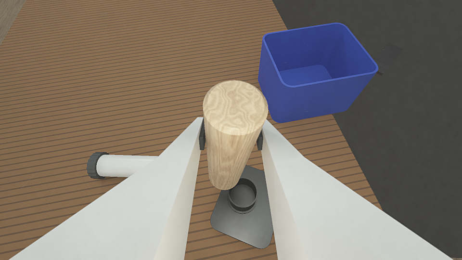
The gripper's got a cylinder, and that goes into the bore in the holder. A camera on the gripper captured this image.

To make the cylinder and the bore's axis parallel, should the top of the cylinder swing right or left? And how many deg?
left, 6°
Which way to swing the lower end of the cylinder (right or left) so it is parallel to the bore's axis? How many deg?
right, 6°
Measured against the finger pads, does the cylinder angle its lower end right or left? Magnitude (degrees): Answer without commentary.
left, 4°
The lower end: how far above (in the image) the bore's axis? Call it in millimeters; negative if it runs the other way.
7.3
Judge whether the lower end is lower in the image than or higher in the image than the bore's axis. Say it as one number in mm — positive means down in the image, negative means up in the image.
-7.3
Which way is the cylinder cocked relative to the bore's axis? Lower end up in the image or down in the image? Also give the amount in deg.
up, 3°
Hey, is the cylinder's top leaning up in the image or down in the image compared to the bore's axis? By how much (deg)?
down, 3°
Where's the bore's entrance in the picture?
(242, 191)
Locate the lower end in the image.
(224, 174)
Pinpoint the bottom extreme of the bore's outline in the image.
(243, 206)
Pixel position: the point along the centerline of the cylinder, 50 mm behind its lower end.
(227, 155)
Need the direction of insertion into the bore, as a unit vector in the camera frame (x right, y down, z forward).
[0.03, 0.50, 0.86]
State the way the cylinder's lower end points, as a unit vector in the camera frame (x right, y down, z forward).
[-0.07, 0.46, 0.89]
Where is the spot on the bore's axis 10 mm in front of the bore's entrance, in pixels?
(243, 189)
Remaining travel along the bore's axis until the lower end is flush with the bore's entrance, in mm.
Unclear when looking along the axis: roughly 30 to 53 mm. A look from the side would help.
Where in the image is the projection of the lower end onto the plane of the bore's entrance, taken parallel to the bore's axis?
(226, 184)
